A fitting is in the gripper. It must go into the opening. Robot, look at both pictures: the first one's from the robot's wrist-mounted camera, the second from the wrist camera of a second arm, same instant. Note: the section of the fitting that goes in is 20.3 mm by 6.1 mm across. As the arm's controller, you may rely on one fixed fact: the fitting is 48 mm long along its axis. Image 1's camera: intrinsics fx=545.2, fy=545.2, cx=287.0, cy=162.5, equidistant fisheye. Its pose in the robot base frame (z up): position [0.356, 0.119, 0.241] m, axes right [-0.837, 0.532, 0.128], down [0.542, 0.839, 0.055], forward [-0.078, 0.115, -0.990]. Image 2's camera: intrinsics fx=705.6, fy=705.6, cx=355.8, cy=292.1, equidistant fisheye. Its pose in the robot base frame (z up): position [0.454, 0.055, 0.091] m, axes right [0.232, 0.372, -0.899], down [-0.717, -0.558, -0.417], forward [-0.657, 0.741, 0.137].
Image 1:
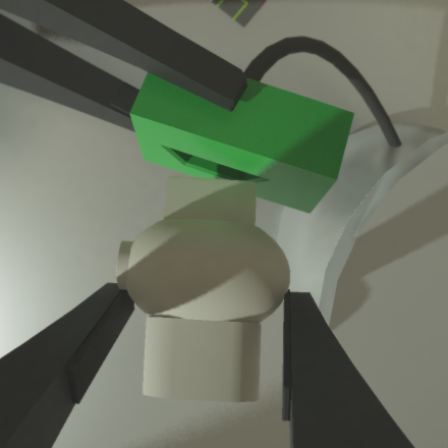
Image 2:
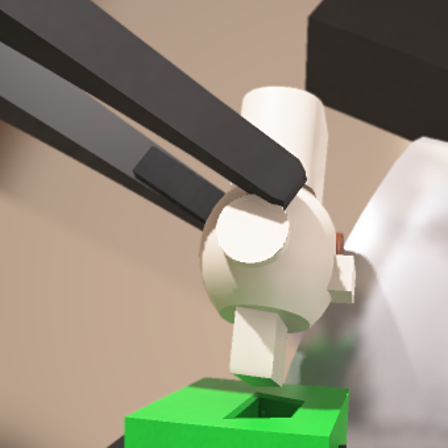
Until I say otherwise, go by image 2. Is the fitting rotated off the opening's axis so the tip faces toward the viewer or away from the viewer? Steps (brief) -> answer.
If it were straight, the fitting would be seen about 81° from end-on
It's seen about 96° from end-on
Its rear end leans 96 - 81 = 15° away from the viewer, so its tip points toward the viewer
Answer: toward
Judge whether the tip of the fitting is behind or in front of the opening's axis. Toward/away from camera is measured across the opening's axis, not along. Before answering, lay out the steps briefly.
Image 2: tip at (259, 381), opening at (270, 406)
Image 1: tip at (211, 182), opening at (214, 168)
Let g be the gap along the axis, d the offset away from image 2's camera, and s the offset to the right in image 2
s ≈ -2.0 mm
In image 2 it looks 4.1 mm out along the axis: 0.98 g + 0.18 d = 4.1
In image 1 it looks 0.5 mm across the axis (right is positive): 0.97 d + 0.26 s = 0.5
Solving: g = 4.0 mm, d = 1.1 mm
Answer: behind
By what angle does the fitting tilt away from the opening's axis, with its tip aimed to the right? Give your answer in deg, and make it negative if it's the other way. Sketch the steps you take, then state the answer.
Tip at (259, 381)
30 mm back along its center line: (276, 212)
If it were straight, that would be at (269, 202)
The difference has a component of 7.1 px to the right
At about 5.79 px/mm, that's 7.1 / 5.79 = 1.2 mm
Its rear end leans asin(1.2 / 30) = 2° that way, so its tip points to the left
Answer: -2
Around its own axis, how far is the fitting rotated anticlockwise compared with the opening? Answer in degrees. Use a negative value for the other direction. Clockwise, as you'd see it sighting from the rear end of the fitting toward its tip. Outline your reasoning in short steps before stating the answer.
Across its tip, its midline runs from (242, 380) to (276, 382)
Matched to the opening, that would run from (242, 380) to (276, 382)
So it's rolled about 0°
Answer: 0
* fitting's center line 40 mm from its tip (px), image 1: (202, 358)
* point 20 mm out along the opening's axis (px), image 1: (187, 248)
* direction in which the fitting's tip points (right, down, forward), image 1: [0.02, -0.94, 0.33]
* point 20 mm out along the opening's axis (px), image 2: (276, 286)
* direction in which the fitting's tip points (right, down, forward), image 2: [-0.07, 0.97, -0.23]
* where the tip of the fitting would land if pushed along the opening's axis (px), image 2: (258, 404)
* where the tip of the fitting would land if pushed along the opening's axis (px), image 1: (217, 167)
